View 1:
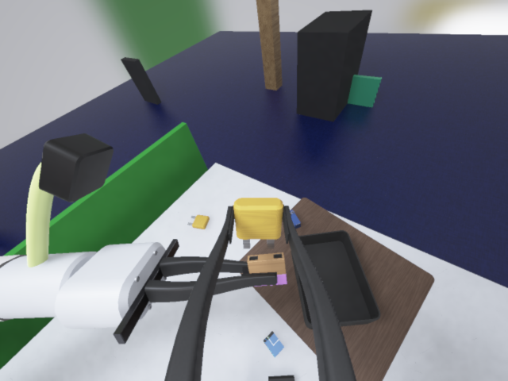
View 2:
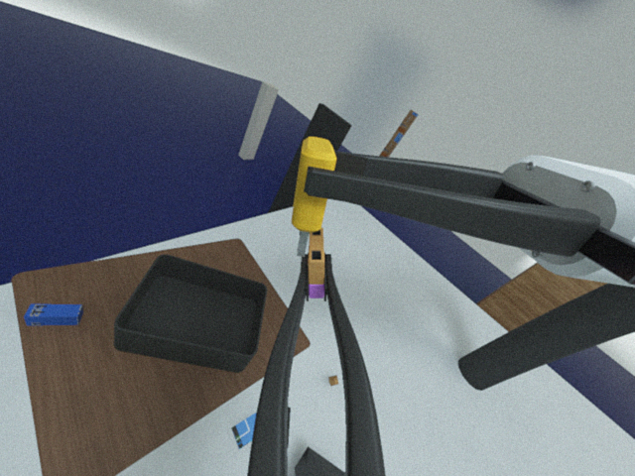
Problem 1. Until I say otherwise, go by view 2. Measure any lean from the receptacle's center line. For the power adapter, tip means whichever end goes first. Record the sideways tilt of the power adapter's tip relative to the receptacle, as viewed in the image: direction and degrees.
Left, 10.7°
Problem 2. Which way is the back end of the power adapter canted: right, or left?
It's canted right.
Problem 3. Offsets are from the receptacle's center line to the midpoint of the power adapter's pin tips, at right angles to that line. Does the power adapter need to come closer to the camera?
No.
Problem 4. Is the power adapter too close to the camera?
Yes.
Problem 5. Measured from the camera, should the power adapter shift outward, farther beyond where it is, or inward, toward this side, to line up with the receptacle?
Outward
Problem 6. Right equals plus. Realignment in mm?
9 mm
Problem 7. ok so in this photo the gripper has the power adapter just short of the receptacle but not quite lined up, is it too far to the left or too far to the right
too far to the left
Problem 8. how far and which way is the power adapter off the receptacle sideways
9 mm left
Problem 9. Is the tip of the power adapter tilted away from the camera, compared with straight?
No
